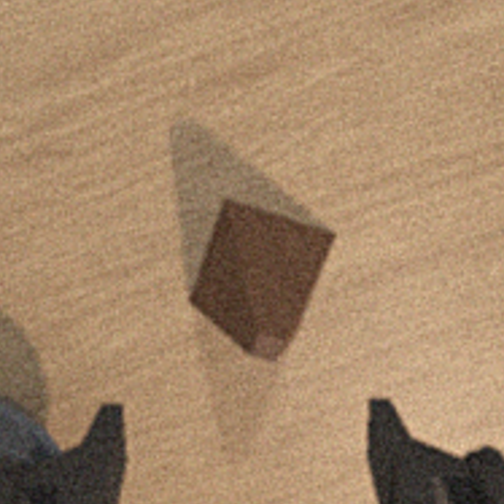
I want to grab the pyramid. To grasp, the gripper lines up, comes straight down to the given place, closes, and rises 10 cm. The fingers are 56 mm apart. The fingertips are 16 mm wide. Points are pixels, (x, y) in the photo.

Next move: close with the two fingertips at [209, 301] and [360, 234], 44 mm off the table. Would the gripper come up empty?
Yes.
